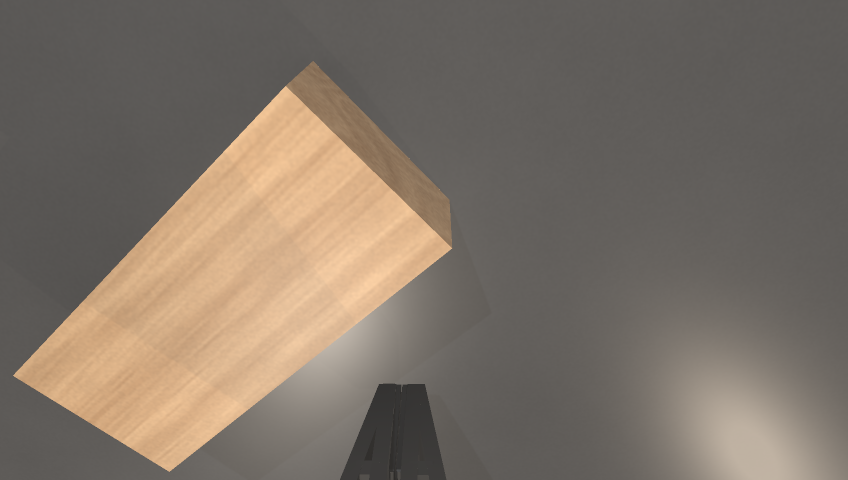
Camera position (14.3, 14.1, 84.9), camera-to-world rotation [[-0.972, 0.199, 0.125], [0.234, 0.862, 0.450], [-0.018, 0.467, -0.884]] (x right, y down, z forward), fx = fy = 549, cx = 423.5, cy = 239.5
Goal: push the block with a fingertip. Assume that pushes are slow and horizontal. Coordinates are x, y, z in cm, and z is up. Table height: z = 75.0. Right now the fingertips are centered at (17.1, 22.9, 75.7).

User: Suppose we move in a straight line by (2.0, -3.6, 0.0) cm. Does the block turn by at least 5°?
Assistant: No.

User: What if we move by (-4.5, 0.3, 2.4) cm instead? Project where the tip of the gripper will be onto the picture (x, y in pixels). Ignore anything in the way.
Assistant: (640, 479)

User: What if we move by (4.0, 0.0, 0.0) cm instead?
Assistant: (240, 437)
